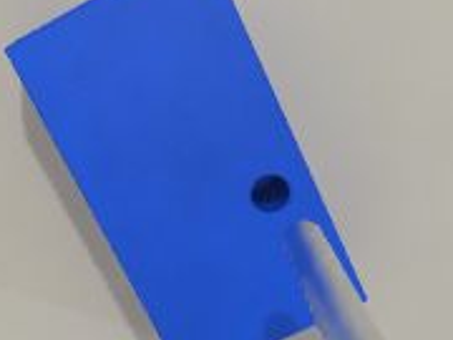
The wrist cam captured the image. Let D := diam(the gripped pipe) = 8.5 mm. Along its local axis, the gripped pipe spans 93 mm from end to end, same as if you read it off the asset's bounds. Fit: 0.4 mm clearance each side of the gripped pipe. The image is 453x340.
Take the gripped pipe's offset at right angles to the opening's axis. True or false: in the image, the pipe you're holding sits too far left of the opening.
False
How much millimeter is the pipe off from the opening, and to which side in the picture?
1.3 mm to the right
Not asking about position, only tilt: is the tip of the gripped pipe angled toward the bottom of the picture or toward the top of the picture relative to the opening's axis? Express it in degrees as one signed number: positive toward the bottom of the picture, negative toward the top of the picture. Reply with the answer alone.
-2
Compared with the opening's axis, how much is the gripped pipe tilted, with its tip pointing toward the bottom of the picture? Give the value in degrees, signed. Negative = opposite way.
-2
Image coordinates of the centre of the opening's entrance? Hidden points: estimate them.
(271, 195)
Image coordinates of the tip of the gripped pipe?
(302, 240)
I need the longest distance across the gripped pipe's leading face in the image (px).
41
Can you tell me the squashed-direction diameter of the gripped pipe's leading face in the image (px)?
38
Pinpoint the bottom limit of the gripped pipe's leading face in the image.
(301, 259)
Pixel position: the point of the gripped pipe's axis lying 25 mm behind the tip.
(324, 282)
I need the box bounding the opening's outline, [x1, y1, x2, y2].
[252, 176, 290, 213]
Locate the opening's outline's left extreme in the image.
(252, 194)
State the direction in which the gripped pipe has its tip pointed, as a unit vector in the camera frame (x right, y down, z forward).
[0.04, -0.38, 0.92]
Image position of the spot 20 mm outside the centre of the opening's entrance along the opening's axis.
(284, 215)
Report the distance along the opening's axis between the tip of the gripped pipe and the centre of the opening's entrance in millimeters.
36.2 mm
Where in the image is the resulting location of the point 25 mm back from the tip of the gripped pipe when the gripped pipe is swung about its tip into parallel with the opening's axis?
(327, 278)
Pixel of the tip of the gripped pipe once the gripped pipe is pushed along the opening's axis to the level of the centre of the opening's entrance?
(276, 198)
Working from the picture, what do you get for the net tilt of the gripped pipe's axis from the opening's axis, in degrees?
2
